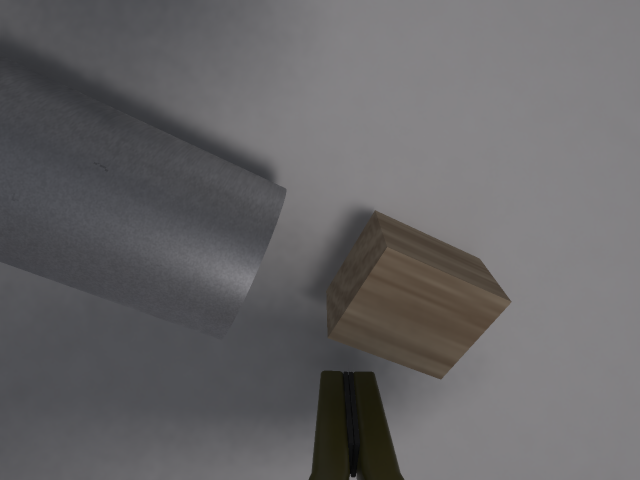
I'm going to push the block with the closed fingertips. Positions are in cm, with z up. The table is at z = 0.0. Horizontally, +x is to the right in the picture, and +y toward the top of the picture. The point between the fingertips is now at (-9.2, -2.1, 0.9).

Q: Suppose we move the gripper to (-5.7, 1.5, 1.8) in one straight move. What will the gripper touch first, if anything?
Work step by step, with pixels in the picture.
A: Path of the gripper's tip: (346, 387) to (527, 300)
Height above the table: 0.9 cm to 1.8 cm
After 1.3 cm, a finger hits the block at (421, 371).
Answer: The block

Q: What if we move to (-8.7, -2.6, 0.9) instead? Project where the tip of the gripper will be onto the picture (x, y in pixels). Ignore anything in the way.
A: (364, 399)

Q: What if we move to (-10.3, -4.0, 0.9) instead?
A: (308, 433)

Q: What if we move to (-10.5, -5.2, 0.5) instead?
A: (300, 447)

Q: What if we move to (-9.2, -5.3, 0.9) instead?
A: (343, 459)
